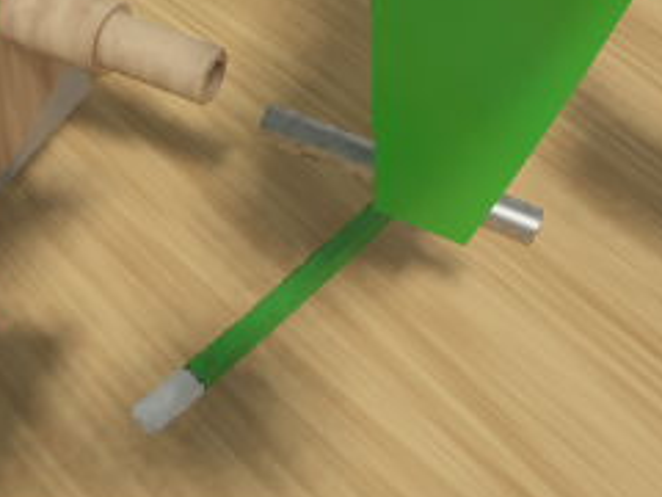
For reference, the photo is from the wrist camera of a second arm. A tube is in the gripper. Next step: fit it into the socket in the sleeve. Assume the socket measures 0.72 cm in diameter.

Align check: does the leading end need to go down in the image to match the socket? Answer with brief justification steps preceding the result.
Leading end at (266, 121), socket at (214, 77)
Gap along the axis ≈ 12.9 mm
Pushed straight in, it lands at (204, 97)
Its miss has a component of 22.1 px down in the image
Scale that way ≈ 5.31 px/mm
Offset = 22.1 / 5.31 = 4.2 mm
Final answer: no
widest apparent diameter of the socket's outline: 38 px
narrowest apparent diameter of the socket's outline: 12 px
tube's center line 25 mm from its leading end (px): (393, 170)
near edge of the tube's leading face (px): (261, 119)
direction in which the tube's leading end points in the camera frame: [-0.87, -0.36, 0.34]
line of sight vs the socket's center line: 72°
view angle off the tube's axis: 76°
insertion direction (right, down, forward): [-0.87, -0.36, 0.34]
